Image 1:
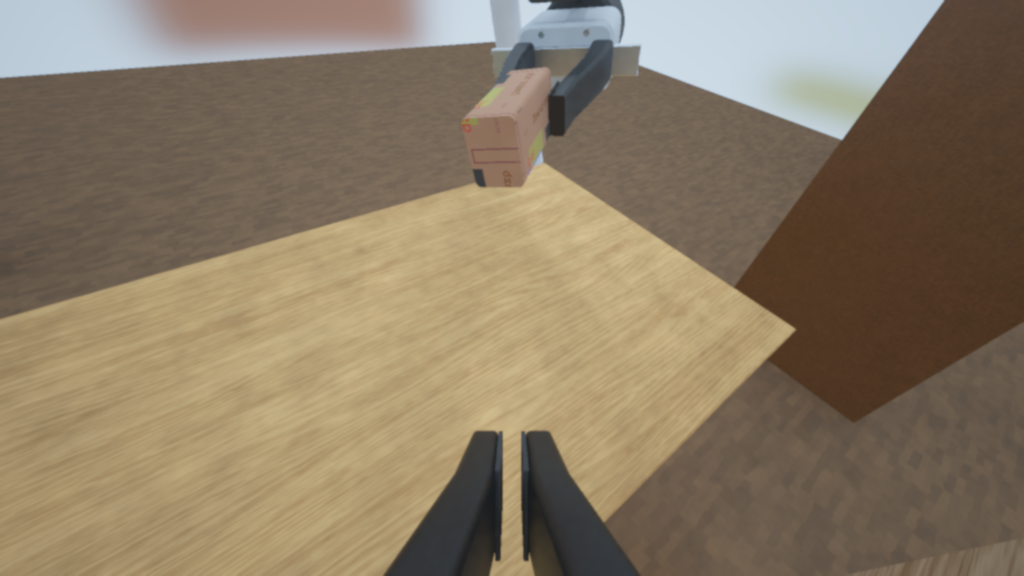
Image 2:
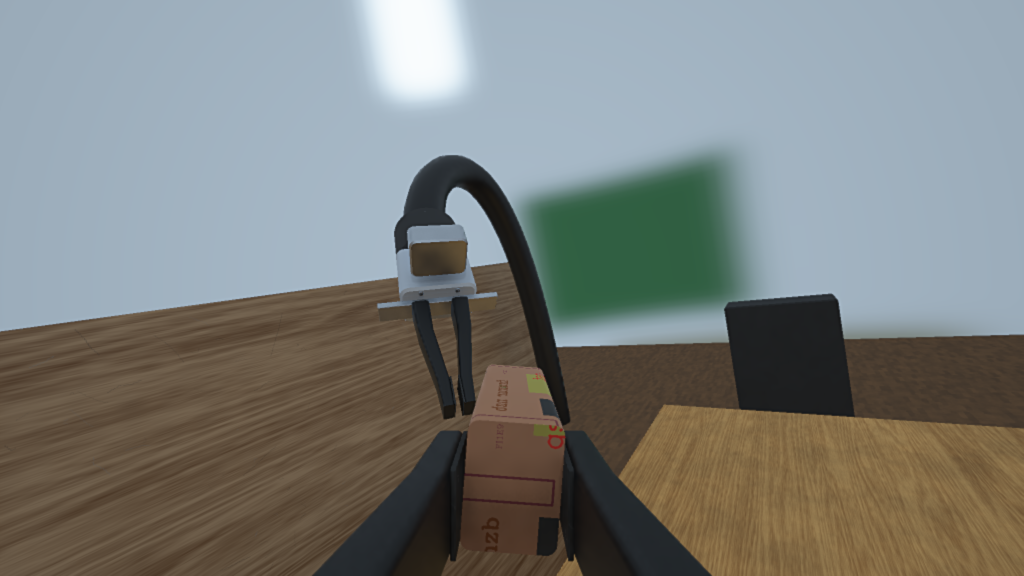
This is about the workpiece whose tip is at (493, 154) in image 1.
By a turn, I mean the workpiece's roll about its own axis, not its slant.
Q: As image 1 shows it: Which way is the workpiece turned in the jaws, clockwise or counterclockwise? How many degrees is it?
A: Counterclockwise, 4°
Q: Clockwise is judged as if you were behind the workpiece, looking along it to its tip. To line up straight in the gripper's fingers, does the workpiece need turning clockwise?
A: No
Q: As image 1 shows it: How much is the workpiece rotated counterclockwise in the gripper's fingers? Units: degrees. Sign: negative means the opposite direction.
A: +4
